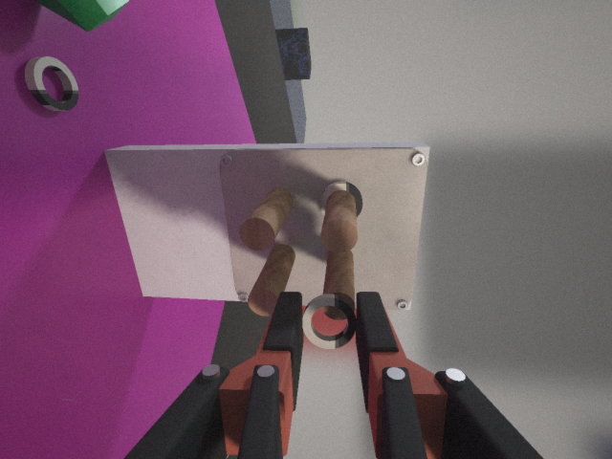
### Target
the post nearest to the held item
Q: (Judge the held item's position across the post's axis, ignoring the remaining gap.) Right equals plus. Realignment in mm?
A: 3.6 mm
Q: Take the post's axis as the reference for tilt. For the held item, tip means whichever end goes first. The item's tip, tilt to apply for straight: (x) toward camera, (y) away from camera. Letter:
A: x
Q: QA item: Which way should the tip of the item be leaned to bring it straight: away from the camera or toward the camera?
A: The tip should be leaned 15° toward the camera.
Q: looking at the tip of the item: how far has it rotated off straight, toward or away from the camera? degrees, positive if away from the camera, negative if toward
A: +15°
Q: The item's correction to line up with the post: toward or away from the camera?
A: Toward
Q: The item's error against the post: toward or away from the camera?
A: Away
